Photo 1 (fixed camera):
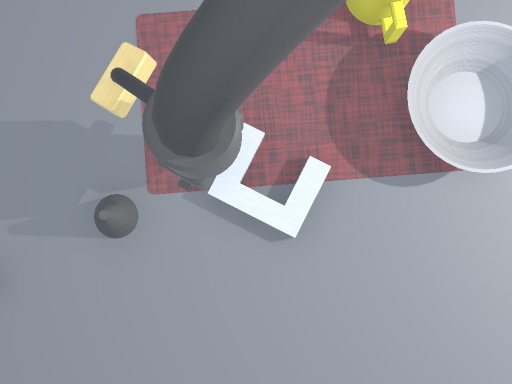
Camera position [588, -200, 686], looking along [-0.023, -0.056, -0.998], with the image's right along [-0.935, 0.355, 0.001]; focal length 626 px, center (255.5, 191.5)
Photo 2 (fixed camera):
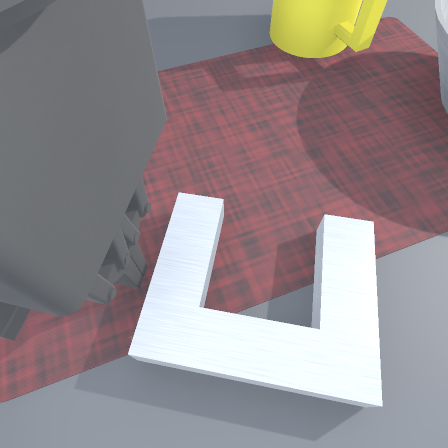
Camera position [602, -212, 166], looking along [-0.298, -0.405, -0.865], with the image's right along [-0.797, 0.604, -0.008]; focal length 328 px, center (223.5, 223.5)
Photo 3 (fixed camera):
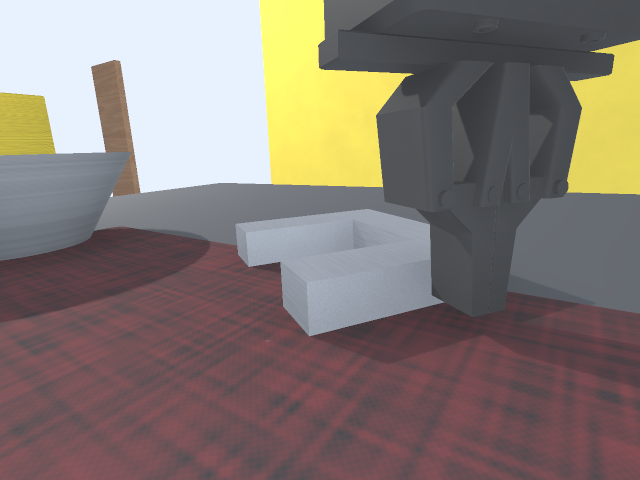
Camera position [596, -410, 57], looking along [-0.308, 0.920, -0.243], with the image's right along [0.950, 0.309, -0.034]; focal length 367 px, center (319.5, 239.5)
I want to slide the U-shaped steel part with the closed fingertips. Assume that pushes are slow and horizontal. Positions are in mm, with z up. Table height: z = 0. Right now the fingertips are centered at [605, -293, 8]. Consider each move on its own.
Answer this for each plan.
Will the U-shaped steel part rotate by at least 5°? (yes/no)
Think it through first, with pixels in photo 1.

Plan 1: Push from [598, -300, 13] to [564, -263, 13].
Center of mass: [266, 186]
Path: [214, 146] to [255, 167]
Looking along the push, its line passes 13 mm left of the center of mass.
Pushing on the left turns it clockwise.
Answer: yes

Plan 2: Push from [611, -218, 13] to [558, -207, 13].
Center of mass: [266, 186]
Path: [229, 222] to [279, 214]
Looking along the push, its line passes 32 mm right of the center of mass.
Pushing on the right turns it counterclockwise.
Answer: yes

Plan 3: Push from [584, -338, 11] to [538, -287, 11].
Center of mass: [266, 186]
Path: [214, 110] to [270, 138]
Looking along the push, its line passes 48 mm left of the center of mass.
Pushing on the left turns it clockwise.
Answer: yes

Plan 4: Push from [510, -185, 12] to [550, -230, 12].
Center of mass: [266, 186]
Path: [328, 217] to [278, 192]
The line of the push goes through the center of mass.
That leaves almost no lever to turn it.
Answer: no

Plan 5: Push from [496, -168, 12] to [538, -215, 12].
Center of mass: [266, 186]
Path: [346, 227] to [294, 201]
The line of the push goes through the center of mass.
That leaves almost no lever to turn it.
Answer: no
